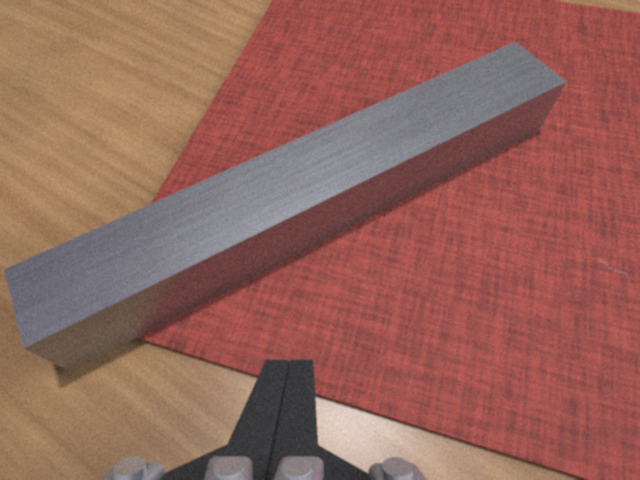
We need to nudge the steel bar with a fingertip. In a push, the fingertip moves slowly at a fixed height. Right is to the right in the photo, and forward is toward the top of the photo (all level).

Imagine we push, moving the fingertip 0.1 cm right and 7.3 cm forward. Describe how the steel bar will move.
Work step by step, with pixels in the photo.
The push goes from (290, 400) to (301, 175).
In the photo, it goes mostly up.
The center of mass is at (319, 187).
The push's line passes left of the center of mass.
Pushing up, left of the center of mass, turns it clockwise.
Answer: It slides, and turns clockwise by about 15° (seen from above).

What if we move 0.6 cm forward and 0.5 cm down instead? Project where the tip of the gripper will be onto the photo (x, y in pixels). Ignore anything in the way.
(292, 380)
